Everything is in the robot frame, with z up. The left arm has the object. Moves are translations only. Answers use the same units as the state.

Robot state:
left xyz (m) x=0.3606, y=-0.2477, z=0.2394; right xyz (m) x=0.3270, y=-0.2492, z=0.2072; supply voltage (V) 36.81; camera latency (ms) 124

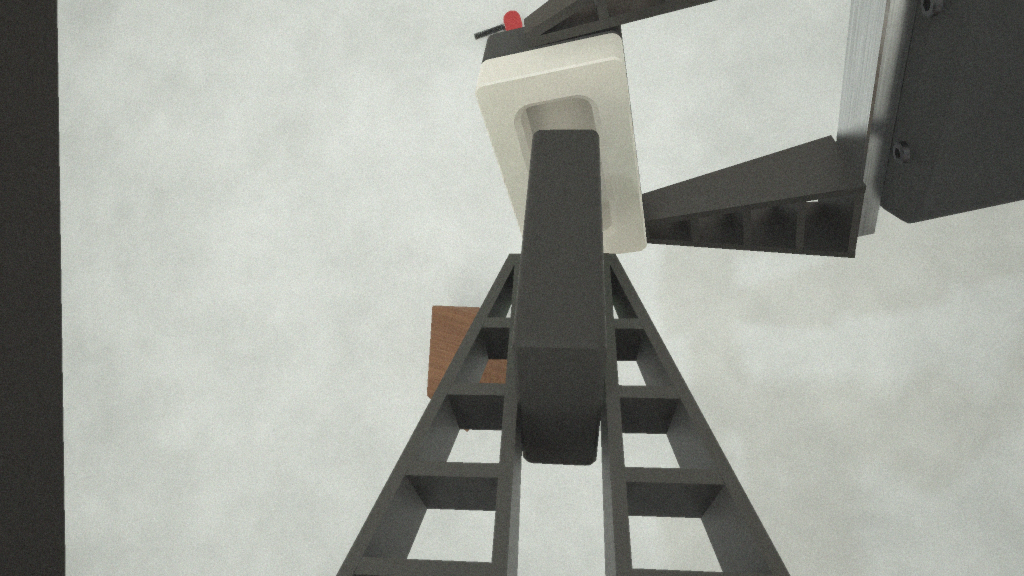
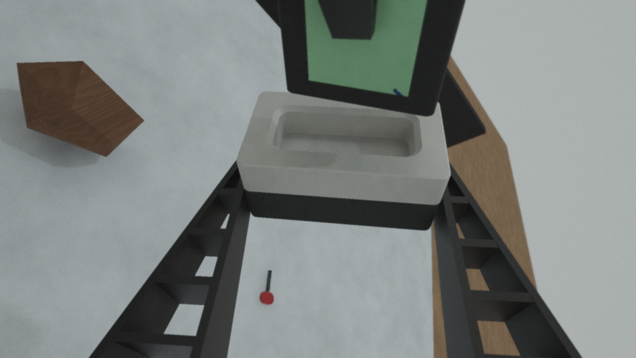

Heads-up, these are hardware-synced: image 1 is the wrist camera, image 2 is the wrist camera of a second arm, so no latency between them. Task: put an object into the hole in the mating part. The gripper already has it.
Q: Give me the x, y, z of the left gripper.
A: x=0.3606, y=-0.2477, z=0.2394
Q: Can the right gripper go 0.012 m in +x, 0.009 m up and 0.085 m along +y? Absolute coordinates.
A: x=0.3390, y=-0.1642, z=0.2162
